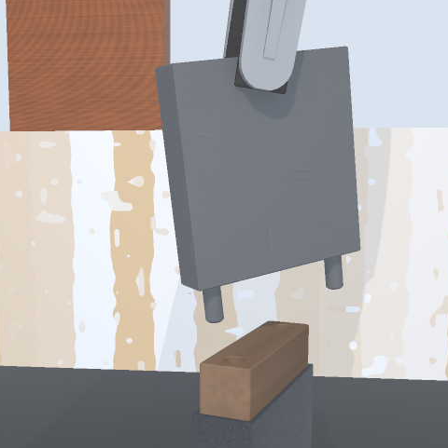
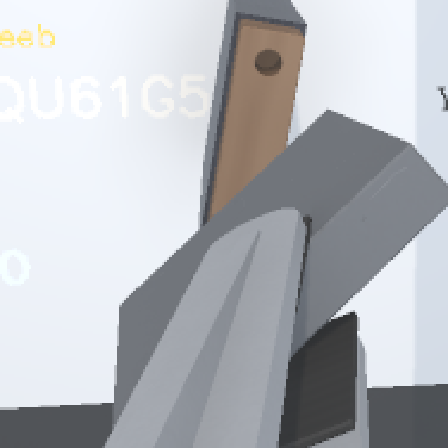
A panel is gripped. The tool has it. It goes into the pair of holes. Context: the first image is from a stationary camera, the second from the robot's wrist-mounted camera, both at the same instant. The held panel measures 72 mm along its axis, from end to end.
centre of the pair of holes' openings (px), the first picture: [260, 341]
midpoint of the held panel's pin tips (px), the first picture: [277, 303]
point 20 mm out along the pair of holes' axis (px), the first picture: [261, 272]
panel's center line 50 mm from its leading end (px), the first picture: [261, 134]
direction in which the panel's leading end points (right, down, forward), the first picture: [0.12, 0.97, 0.23]
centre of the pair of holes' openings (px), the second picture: [252, 158]
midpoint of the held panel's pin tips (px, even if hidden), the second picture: [237, 213]
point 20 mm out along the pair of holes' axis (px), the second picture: [255, 184]
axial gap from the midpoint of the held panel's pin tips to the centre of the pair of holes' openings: 9.6 mm
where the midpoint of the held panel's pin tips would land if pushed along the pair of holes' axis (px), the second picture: [236, 199]
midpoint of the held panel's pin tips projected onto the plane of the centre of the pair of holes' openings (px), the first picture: [276, 334]
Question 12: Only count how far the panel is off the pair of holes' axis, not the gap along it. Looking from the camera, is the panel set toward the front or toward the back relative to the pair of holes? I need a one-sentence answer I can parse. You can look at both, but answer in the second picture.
It is set toward the back.
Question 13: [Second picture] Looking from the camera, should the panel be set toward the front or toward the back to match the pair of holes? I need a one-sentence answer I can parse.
It should be set toward the front.
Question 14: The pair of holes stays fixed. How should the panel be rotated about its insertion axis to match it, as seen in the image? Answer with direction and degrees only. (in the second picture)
counterclockwise 38.4 degrees
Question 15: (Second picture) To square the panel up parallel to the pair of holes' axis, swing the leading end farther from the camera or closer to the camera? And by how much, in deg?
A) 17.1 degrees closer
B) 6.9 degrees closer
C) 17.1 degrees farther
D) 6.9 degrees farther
B
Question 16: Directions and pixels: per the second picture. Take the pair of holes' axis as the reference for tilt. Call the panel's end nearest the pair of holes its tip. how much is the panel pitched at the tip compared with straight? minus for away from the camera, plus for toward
-6.9°
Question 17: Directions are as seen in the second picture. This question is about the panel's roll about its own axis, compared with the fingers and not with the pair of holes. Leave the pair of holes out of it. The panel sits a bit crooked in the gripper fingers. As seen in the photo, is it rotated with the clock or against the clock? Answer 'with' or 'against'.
against
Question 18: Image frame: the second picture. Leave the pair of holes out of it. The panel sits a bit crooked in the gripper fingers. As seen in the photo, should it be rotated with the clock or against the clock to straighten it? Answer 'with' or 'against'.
with
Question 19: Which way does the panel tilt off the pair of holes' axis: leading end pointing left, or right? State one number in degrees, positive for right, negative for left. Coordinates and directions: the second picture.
-5.5
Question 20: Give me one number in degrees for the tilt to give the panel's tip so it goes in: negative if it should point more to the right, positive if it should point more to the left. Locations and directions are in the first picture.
+6.0°
